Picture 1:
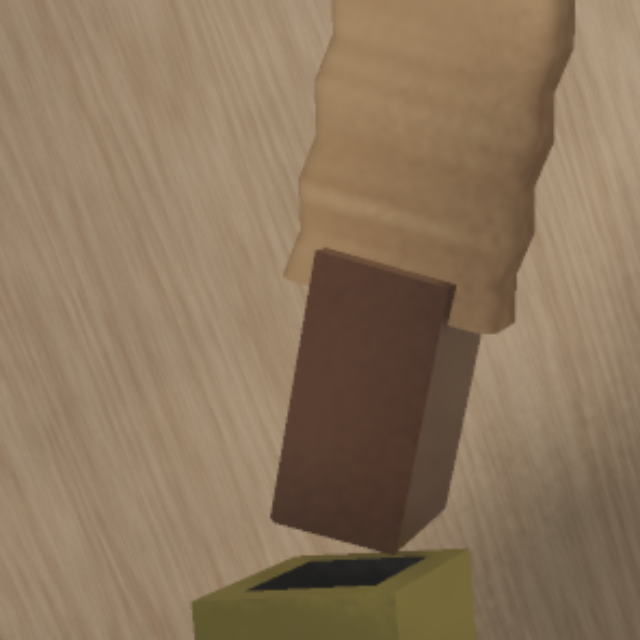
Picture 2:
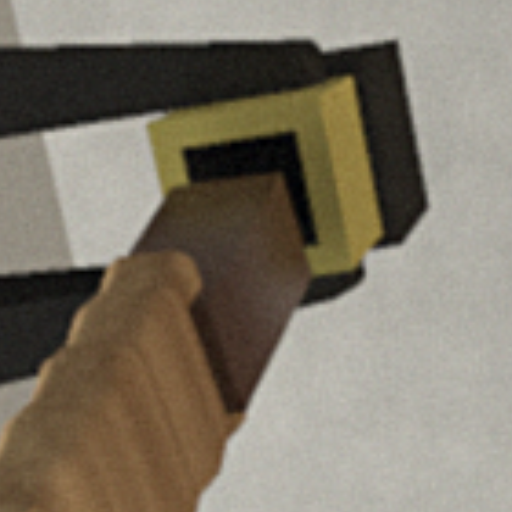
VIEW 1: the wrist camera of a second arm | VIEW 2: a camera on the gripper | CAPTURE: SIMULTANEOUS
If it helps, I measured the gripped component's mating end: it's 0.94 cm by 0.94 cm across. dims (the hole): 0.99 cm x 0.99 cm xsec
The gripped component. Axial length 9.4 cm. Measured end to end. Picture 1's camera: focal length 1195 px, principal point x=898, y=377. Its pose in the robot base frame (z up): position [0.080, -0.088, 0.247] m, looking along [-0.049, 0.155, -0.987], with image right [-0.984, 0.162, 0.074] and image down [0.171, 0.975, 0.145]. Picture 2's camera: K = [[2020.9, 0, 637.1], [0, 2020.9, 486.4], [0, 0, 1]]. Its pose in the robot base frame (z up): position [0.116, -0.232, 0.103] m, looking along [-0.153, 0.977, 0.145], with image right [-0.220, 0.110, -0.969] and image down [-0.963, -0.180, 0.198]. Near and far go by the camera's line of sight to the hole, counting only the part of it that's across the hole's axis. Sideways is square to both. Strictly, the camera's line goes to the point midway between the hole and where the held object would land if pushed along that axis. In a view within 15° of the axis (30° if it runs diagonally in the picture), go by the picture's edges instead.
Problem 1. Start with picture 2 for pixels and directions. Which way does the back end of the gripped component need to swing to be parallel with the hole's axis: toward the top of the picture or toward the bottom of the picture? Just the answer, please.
Up
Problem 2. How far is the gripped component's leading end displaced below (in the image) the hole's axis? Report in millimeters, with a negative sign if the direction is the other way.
2.0
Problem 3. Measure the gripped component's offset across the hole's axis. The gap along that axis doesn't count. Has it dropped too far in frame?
Yes
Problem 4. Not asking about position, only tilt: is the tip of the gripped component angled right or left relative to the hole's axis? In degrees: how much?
Right, 6°
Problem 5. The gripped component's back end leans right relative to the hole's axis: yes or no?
No
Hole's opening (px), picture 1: x=341, y=572
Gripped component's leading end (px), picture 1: x=361, y=517
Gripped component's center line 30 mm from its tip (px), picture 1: x=433, y=136
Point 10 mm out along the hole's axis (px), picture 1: x=330, y=444
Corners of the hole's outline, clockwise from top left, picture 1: x=243, y=591, x=309, y=561, x=429, y=555, x=376, y=585
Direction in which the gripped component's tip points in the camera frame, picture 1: [-0.28, 0.93, 0.23]
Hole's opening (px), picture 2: x=250, y=197
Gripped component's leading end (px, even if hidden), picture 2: x=244, y=228
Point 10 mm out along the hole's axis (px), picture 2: x=226, y=215
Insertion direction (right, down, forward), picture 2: [0.01, -0.28, 0.96]
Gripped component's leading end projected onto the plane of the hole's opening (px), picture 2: x=254, y=220
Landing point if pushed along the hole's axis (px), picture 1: x=365, y=571
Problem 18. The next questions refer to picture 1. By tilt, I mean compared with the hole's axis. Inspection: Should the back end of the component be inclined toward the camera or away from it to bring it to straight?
The back end should be inclined 17° away from the camera.
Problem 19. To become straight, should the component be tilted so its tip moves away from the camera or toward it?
It should be tilted so its tip moves toward the camera.
